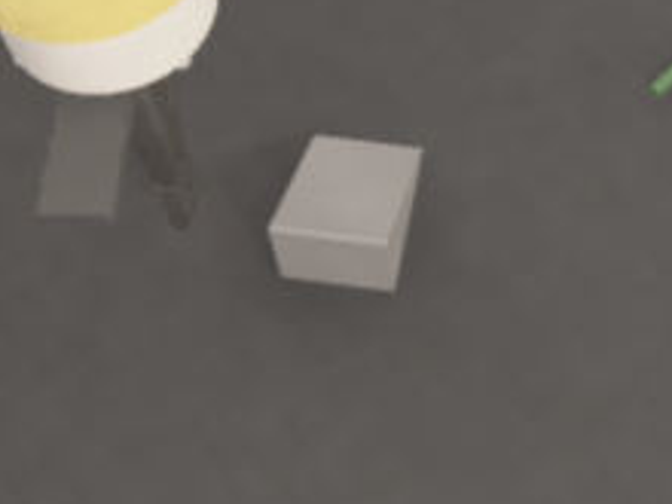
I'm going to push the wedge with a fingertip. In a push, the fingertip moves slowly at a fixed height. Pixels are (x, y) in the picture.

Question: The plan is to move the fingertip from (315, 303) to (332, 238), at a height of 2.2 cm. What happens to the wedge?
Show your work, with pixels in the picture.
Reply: In the picture, it goes mostly up.
The center of mass is at (346, 216). Projected to the push's height, it's at (343, 203).
The push's line passes through the center of mass.
Pushing up, through the center of mass, slides it with almost no turn.
Answer: It slides along with almost no turn.
